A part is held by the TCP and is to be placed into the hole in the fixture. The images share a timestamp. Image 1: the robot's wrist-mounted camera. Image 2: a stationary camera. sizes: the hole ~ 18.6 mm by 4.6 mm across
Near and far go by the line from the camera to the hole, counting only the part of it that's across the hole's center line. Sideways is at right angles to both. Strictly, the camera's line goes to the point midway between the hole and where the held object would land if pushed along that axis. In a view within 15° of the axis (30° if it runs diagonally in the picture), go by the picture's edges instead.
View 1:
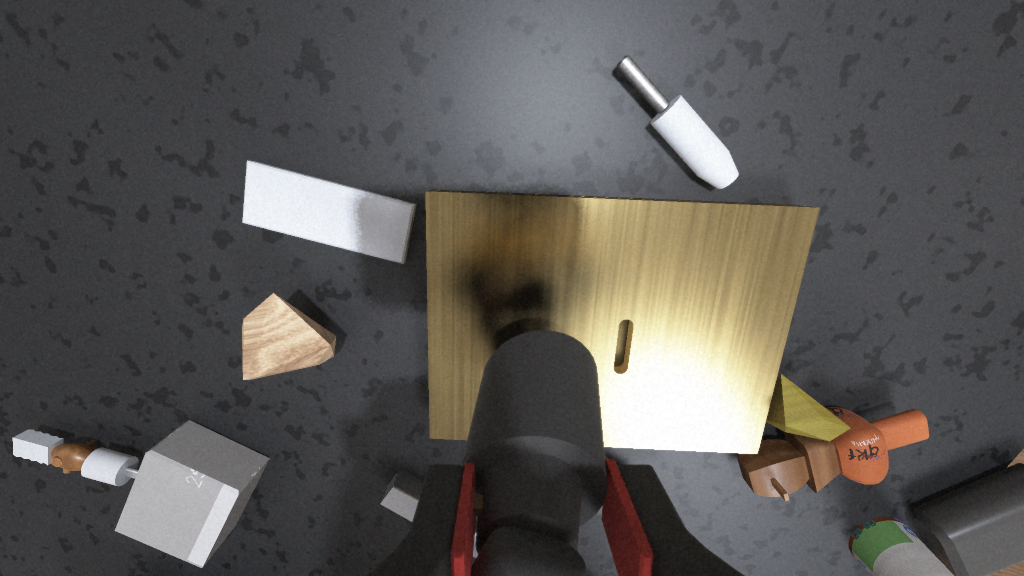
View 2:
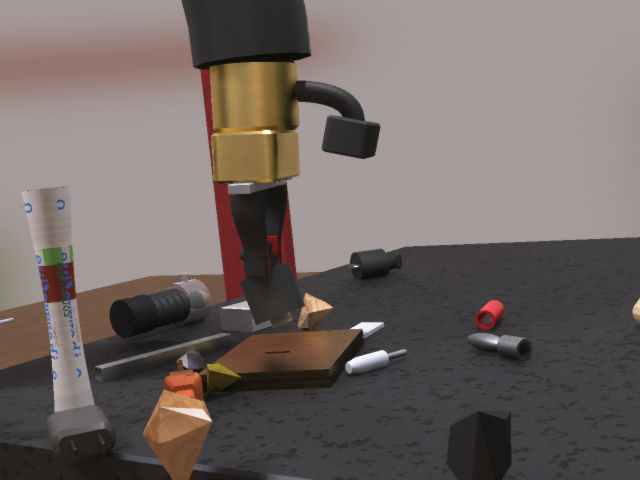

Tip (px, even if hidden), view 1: (539, 368)
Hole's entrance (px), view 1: (623, 347)
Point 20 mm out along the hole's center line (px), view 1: (642, 378)
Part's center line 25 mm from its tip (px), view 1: (533, 443)
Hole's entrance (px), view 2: (277, 352)
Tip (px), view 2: (283, 323)
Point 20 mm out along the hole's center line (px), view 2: (274, 321)
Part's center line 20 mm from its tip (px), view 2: (273, 295)
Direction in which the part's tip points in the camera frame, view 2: [0.36, 0.93, -0.07]
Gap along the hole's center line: 13.3 mm
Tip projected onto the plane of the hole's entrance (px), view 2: (285, 343)
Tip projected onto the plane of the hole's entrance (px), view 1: (537, 349)
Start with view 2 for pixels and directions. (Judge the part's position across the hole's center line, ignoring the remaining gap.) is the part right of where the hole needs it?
yes
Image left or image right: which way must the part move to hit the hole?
Image left
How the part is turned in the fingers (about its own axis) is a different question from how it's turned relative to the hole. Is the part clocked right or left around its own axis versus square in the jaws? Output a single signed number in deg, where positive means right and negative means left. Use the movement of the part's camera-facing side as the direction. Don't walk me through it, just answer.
-17
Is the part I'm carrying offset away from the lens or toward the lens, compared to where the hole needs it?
It's offset away from the lens.
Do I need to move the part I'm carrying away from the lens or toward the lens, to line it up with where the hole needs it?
I need to move it toward the lens.
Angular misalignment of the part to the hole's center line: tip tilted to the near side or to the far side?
Near side
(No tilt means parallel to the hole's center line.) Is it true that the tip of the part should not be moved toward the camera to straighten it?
Yes
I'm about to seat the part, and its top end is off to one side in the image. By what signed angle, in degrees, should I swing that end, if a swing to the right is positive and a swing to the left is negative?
15°
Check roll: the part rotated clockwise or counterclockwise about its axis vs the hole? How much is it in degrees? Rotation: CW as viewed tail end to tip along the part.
16° clockwise
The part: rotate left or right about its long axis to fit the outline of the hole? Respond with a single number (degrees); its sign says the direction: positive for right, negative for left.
16
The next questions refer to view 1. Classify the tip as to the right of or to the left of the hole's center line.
Left
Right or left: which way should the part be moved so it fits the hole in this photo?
right
